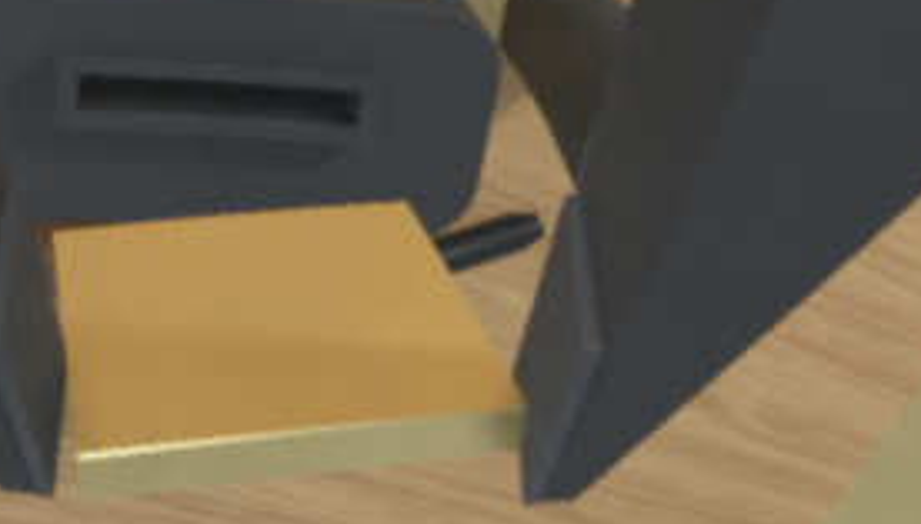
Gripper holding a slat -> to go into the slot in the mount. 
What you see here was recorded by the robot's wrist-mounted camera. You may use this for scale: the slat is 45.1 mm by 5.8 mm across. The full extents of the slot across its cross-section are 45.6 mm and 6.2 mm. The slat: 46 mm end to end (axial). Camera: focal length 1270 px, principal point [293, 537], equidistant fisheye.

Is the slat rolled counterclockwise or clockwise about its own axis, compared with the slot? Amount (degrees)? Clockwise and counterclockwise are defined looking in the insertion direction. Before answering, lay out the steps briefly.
Across its leading end, its midline runs from [55, 251] to [404, 220]
Matched to the slot, that would run from [54, 236] to [402, 235]
So it's rolled about 6° counterclockwise
=> counterclockwise, 6 degrees
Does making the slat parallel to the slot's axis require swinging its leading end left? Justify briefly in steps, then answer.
Leading end at [232, 234]
30 mm back along its center line: [278, 364]
If it were straight, that would be at [245, 364]
The difference has a component of 32.9 px right
At about 9.32 px/mm, that's 32.9 / 9.32 = 3.5 mm
Its back end leans asin(3.5 / 30) = 7° that way, so its leading end points left
=> no
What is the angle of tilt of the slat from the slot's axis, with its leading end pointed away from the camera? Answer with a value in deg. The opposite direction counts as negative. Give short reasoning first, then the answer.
Leading end at [232, 234]
30 mm back along its center line: [278, 364]
If it were straight, that would be at [245, 364]
The difference has a component of 4.6 px away from the camera
At about 7.72 px/mm, that's 4.6 / 7.72 = 0.6 mm
Its back end leans asin(0.6 / 30) = 1° that way, so its leading end points towards the camera
=> -1
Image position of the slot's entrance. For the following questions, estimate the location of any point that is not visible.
[218, 100]
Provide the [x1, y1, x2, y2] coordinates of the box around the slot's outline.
[75, 75, 361, 128]
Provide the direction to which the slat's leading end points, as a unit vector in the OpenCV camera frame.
[-0.20, -0.66, 0.72]
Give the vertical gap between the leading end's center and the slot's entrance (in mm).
49.2 mm
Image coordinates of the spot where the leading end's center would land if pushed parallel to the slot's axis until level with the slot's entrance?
[219, 93]
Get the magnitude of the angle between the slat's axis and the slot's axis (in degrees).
7 degrees
